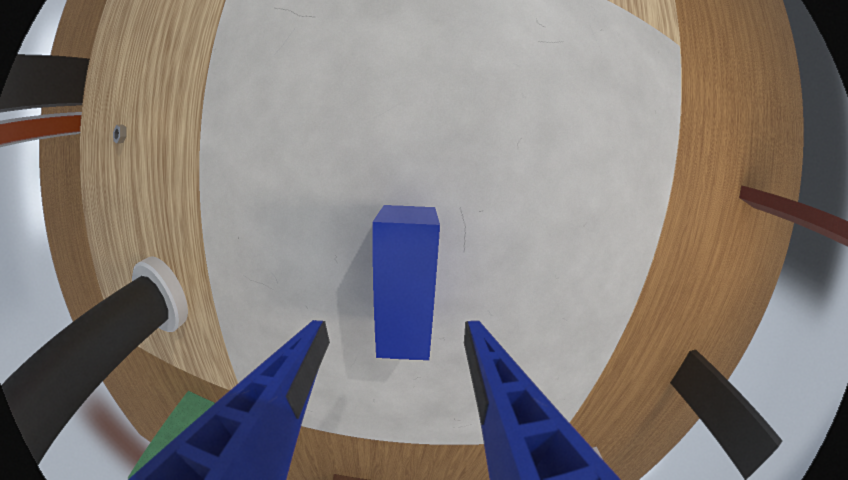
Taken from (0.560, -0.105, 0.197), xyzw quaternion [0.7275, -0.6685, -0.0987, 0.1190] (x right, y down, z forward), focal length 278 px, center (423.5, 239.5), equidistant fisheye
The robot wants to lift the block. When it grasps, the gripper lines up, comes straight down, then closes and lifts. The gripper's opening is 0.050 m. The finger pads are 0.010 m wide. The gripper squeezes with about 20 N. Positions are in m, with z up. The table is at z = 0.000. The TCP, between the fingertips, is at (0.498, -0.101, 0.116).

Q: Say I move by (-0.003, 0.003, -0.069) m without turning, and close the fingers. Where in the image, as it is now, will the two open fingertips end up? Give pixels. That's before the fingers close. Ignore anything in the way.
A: (357, 265) and (441, 264)

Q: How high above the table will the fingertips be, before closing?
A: 0.047 m

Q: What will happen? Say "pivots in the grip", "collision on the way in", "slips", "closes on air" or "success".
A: success
